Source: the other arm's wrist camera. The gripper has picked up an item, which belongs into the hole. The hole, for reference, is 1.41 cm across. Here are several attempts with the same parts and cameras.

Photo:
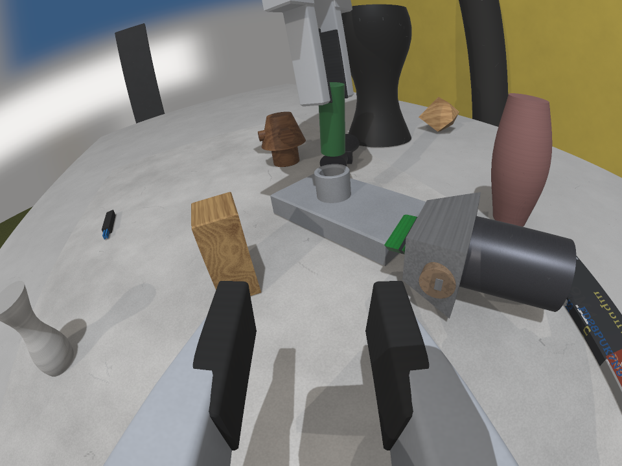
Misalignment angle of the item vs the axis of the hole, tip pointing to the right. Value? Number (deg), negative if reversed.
-4
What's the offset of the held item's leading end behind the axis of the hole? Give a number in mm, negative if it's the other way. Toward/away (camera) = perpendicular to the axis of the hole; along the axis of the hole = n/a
-1.4
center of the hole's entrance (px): (331, 170)
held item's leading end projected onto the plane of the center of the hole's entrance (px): (334, 171)
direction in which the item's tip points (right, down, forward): [0.06, 0.78, 0.63]

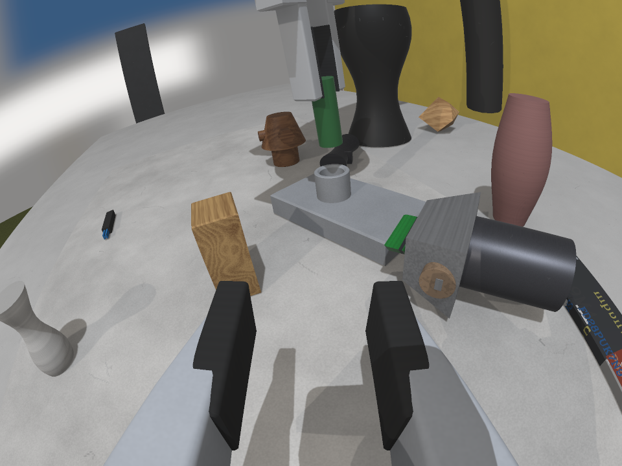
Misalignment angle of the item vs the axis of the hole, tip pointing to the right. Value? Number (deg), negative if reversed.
3
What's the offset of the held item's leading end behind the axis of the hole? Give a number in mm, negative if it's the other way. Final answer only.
4.7
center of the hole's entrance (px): (331, 170)
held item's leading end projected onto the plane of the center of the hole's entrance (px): (333, 167)
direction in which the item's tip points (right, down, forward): [0.16, 0.79, 0.60]

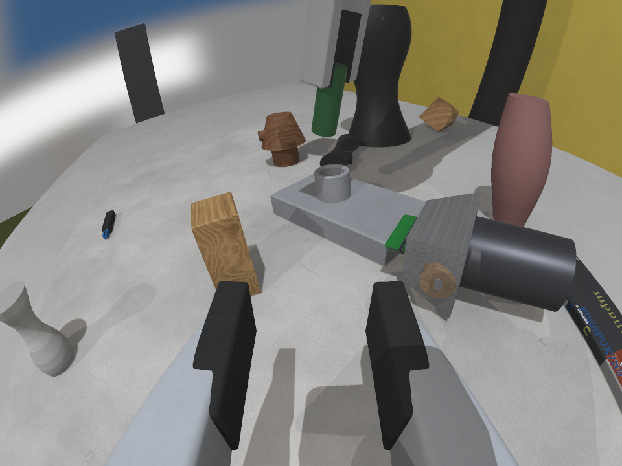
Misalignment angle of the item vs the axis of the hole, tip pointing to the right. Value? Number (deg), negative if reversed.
-13
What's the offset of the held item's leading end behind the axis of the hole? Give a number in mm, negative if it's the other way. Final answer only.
1.3
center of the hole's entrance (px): (331, 170)
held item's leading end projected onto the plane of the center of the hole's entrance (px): (327, 169)
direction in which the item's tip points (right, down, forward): [-0.11, 0.69, 0.71]

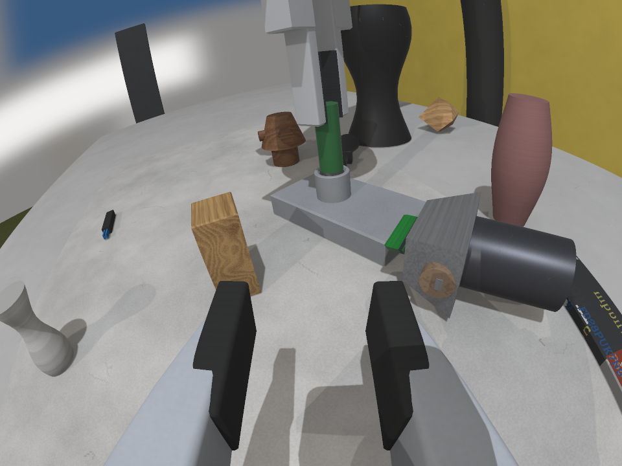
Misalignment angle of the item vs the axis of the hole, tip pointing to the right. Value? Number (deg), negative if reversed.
0
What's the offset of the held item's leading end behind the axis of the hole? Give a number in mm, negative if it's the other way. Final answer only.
0.2
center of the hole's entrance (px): (331, 170)
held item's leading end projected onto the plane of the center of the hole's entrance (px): (331, 170)
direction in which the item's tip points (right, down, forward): [0.12, 0.82, 0.55]

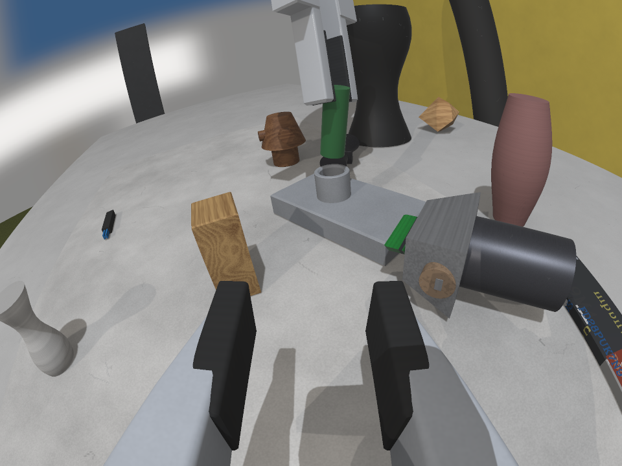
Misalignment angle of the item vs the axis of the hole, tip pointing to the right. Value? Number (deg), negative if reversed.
-9
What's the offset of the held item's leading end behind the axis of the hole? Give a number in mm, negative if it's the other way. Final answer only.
-1.1
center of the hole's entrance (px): (331, 170)
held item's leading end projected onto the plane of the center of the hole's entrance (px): (333, 170)
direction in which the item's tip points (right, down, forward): [-0.03, 0.79, 0.62]

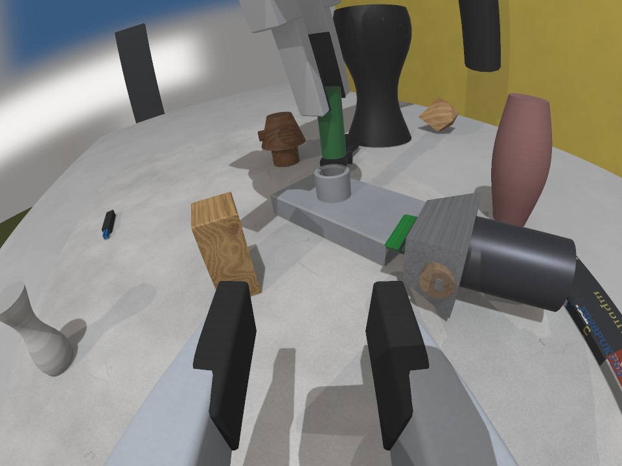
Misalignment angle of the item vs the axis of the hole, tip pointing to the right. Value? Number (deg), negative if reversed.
0
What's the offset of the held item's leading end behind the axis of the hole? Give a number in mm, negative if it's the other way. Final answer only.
-1.4
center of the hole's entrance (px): (331, 170)
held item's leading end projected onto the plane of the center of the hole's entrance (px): (335, 170)
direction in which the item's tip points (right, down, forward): [0.12, 0.82, 0.55]

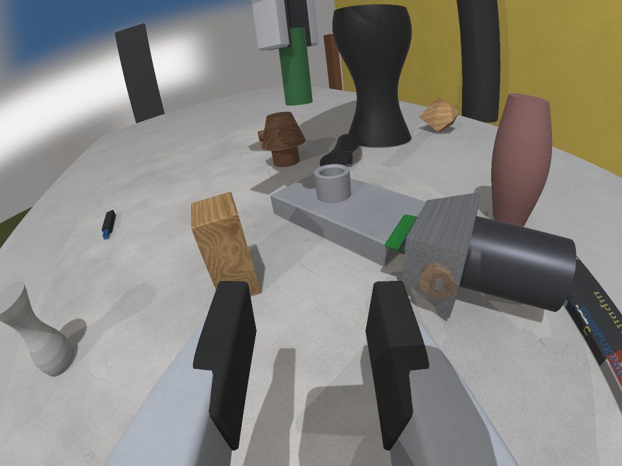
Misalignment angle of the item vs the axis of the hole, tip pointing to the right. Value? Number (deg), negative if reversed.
-1
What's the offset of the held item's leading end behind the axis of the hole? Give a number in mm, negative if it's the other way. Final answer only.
-8.1
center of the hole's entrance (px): (331, 170)
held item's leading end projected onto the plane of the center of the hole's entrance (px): (309, 178)
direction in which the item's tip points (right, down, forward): [0.10, 0.84, 0.53]

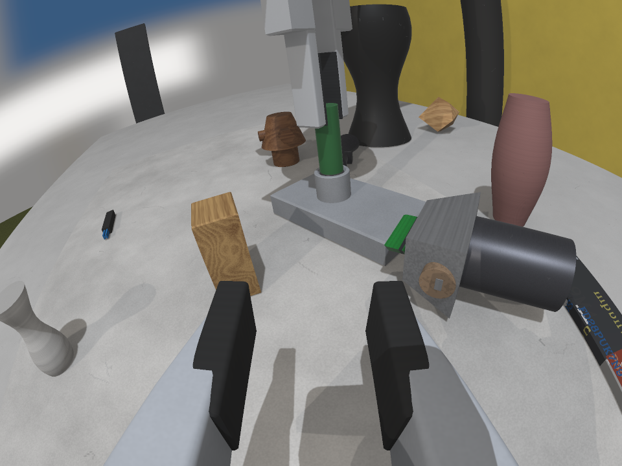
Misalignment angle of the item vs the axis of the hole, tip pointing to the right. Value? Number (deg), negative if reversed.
0
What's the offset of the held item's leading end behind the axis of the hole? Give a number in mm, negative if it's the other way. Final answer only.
0.0
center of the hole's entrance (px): (331, 170)
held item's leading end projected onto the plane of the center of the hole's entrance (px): (331, 170)
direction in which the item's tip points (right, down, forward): [0.12, 0.82, 0.55]
